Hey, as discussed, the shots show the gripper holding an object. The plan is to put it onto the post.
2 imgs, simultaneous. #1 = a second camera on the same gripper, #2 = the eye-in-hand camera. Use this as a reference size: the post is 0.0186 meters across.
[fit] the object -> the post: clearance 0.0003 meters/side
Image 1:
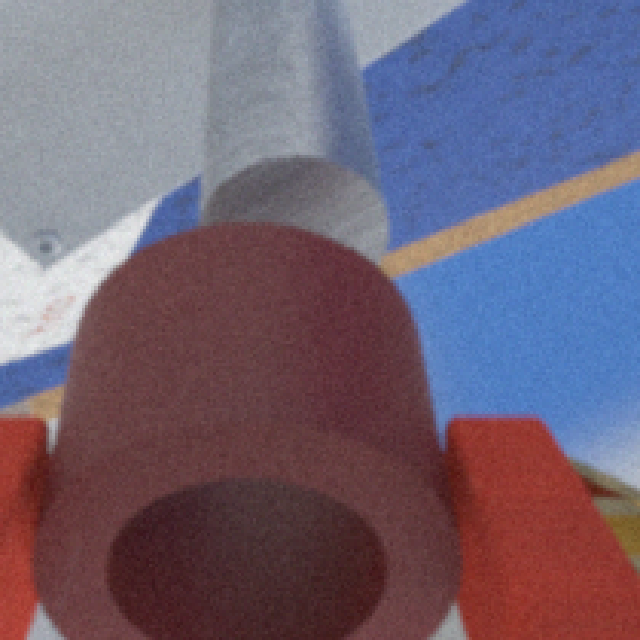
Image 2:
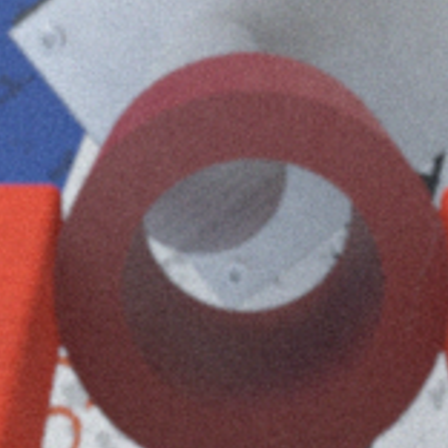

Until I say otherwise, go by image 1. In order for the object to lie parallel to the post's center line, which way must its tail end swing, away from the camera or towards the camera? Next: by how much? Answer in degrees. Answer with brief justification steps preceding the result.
Leading end at [247, 357]
10 mm back along its center line: [247, 459]
If it were straight, that would be at [247, 459]
The difference has a component of 0.0 px away from the camera
At about 9.3 px/mm, that's 0.0 / 9.3 = 0.0 mm
Its tail end leans asin(0.0 / 10) = 0° that way
=> 0 deg
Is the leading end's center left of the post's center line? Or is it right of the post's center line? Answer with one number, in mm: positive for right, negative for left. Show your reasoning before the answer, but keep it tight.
Leading end at [247, 357], post at [293, 234]
Gap along the axis ≈ 14.9 mm
Pushed straight on, it lands at [247, 238]
Its miss has a component of 46.7 px left
Scale that way ≈ 10.25 px/mm
Offset = 46.7 / 10.25 = 4.6 mm
=> -4.6
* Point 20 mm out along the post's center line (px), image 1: [304, 402]
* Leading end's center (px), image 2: [247, 208]
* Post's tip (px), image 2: [201, 170]
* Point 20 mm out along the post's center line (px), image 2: [196, 231]
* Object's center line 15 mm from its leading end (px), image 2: [251, 268]
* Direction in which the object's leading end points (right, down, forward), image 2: [0.00, -0.06, 1.00]
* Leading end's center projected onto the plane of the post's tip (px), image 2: [243, 166]
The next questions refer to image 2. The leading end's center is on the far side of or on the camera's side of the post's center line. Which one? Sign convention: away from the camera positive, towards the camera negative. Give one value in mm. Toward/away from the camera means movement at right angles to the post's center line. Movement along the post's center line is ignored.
-0.5
